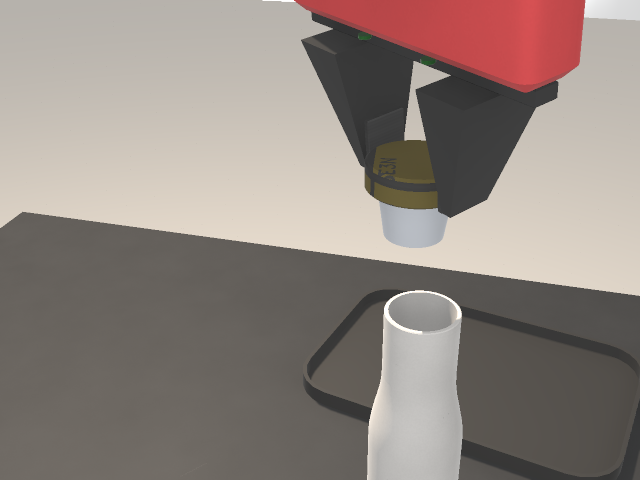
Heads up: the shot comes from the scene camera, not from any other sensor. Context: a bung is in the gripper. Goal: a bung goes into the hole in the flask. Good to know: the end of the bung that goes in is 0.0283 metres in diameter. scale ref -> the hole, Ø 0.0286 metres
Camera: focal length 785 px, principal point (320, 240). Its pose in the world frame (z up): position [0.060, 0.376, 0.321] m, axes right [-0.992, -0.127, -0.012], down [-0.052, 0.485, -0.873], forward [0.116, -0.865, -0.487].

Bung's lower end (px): (413, 233)
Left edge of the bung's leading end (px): (383, 231)
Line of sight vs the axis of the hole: 55.9 degrees
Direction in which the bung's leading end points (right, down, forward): [0.01, 0.87, 0.49]
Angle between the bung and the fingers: 7.0 degrees
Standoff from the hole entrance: 35.2 mm
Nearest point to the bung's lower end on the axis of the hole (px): (427, 236)
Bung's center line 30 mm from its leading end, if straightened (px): (417, 163)
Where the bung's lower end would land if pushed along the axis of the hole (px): (409, 307)

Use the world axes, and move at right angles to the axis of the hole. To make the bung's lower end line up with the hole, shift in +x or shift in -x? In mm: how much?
-x, 5.5 mm

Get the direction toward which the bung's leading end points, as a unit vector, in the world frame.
[0.00, 0.00, -1.00]

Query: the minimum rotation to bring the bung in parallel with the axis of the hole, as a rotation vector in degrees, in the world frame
[0, 0, 0]

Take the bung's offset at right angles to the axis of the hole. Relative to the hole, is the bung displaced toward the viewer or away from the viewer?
Away from the viewer

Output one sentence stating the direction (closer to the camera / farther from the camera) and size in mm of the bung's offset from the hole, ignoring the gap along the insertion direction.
The bung is 2.3 mm farther from the camera.

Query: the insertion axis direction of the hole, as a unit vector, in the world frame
[0.00, 0.00, -1.00]
